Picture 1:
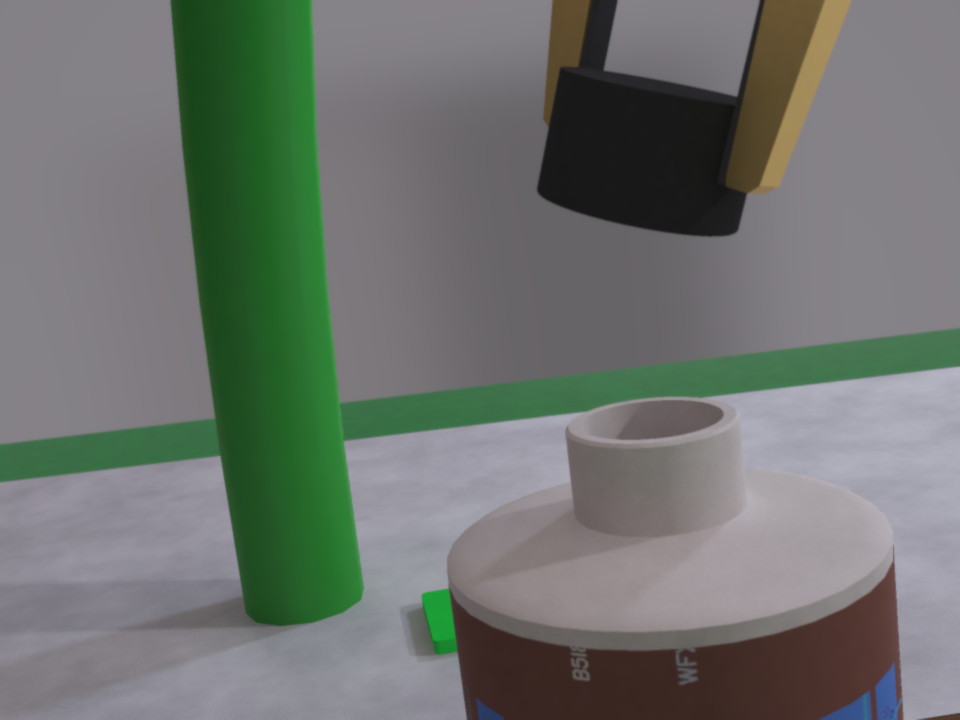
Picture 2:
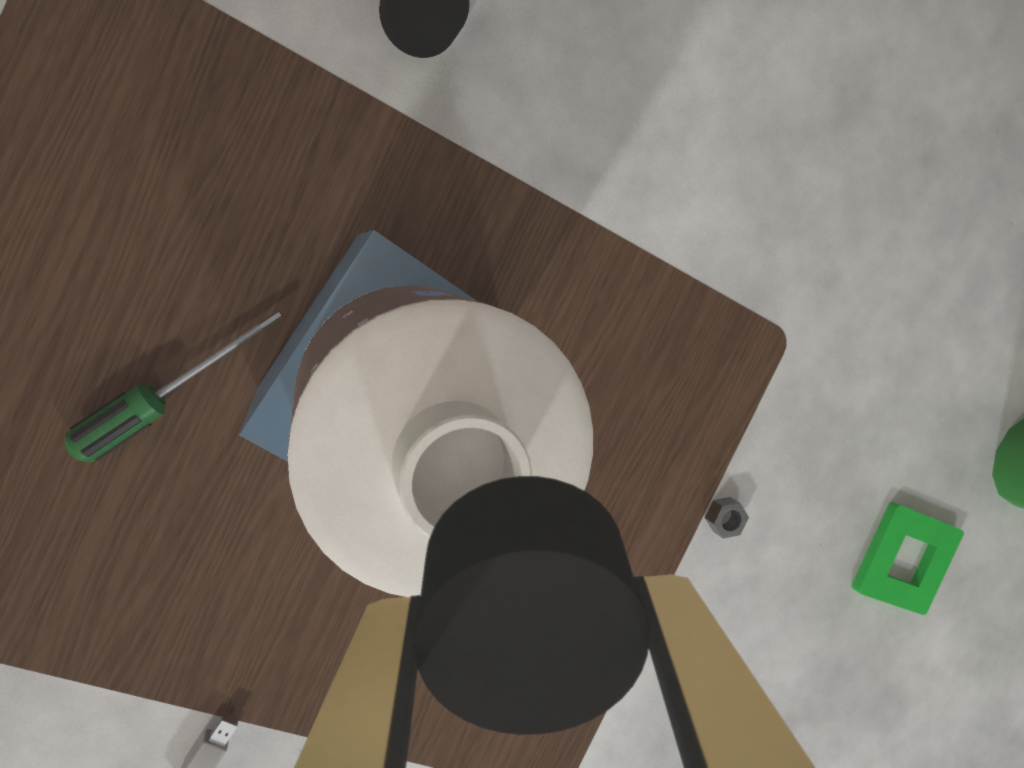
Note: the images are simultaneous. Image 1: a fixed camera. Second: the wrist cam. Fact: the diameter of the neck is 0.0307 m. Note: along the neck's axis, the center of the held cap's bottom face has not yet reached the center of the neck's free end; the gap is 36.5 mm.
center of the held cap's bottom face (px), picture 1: (636, 210)
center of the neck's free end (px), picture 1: (651, 418)
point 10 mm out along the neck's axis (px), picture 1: (646, 363)
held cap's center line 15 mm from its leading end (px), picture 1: (655, 124)
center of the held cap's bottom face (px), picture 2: (525, 561)
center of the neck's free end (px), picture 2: (467, 482)
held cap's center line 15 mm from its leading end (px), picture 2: (530, 619)
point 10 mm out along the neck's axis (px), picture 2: (477, 496)
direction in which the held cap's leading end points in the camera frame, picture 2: [-0.04, -0.38, 0.92]
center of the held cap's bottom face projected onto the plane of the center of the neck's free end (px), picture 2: (478, 494)
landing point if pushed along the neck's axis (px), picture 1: (656, 412)
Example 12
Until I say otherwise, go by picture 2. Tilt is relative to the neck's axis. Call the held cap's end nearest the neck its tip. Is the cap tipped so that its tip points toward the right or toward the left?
Its tip points toward the right.
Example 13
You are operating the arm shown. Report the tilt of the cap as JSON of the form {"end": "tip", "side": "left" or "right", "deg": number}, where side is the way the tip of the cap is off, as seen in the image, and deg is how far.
{"end": "tip", "side": "right", "deg": 13}
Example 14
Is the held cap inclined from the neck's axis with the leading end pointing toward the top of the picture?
yes
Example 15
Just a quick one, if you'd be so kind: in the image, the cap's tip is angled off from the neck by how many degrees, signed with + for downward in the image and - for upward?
-12°
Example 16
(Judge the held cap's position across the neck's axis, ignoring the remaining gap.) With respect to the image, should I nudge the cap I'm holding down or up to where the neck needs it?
up
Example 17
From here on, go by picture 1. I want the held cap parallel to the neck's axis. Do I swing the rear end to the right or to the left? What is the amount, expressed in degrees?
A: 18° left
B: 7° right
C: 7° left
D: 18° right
A
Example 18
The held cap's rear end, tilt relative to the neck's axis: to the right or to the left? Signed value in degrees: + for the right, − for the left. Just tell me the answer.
18
